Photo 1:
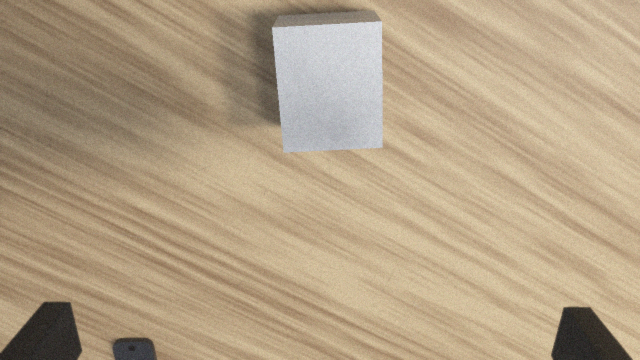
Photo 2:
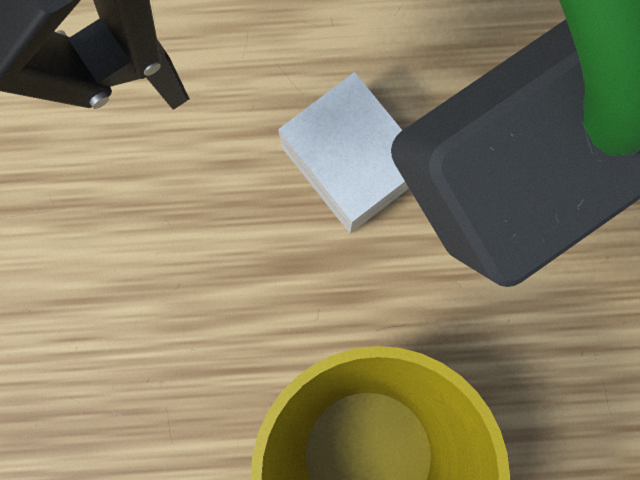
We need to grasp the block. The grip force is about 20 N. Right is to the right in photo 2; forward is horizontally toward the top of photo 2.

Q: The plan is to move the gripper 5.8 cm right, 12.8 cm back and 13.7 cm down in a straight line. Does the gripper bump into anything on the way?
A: Yes
